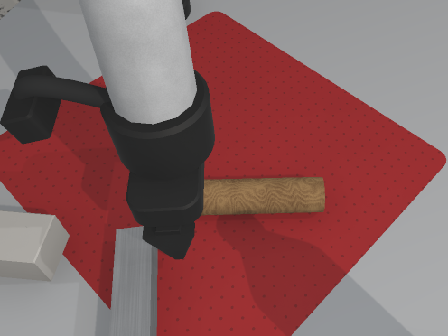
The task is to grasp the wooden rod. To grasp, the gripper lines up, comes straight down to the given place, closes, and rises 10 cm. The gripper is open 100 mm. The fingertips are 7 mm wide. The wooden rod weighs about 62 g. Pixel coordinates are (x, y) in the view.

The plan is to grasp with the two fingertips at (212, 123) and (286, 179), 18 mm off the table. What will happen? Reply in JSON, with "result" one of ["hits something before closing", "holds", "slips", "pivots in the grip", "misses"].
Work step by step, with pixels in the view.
Way in: a finger hits the wooden rod at (290, 179).
Answer: {"result": "hits something before closing"}
